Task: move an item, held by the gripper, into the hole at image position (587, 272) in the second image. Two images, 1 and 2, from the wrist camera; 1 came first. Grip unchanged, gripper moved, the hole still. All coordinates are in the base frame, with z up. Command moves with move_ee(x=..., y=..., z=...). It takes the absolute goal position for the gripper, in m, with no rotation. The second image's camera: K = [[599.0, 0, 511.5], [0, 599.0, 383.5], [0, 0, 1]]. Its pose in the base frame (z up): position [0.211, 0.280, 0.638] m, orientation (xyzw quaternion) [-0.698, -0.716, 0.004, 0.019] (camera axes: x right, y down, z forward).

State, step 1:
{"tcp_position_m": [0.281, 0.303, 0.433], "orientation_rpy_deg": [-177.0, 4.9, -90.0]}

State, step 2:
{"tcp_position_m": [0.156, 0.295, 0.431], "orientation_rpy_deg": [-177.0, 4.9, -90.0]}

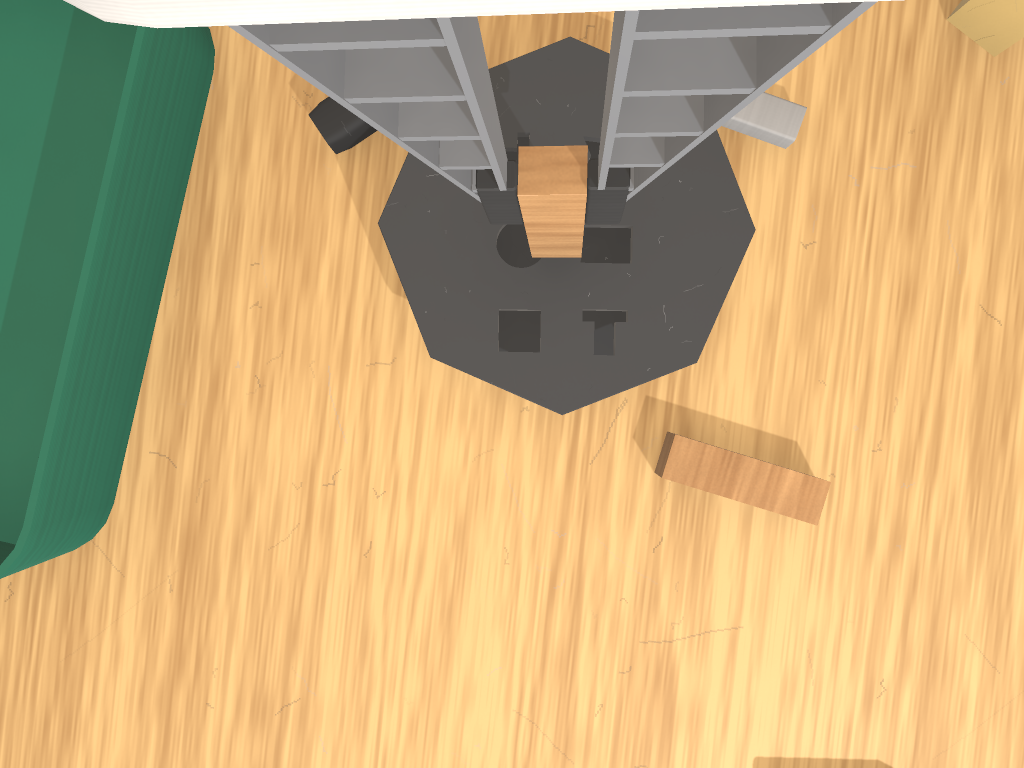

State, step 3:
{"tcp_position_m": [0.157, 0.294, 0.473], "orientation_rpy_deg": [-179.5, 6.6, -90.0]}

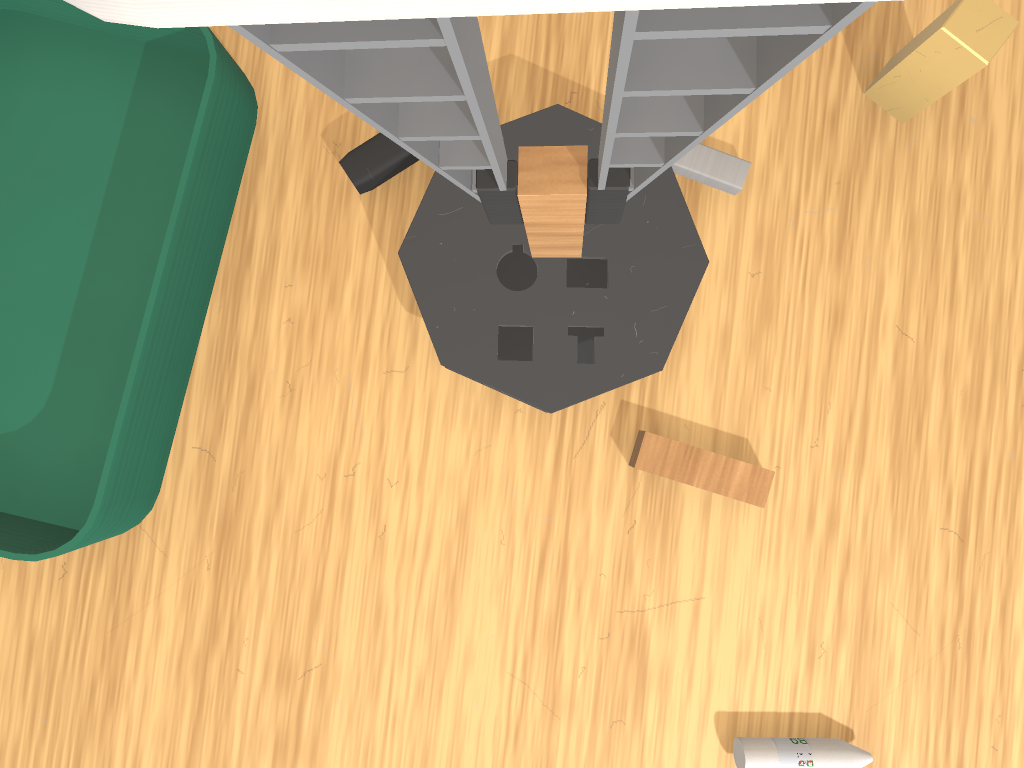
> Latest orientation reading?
[-179.5, 6.6, -90.0]

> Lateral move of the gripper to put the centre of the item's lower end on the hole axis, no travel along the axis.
move_ee(x=0.158, y=0.311, z=0.473)

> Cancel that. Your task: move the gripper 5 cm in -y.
move_ee(x=0.157, y=0.244, z=0.473)
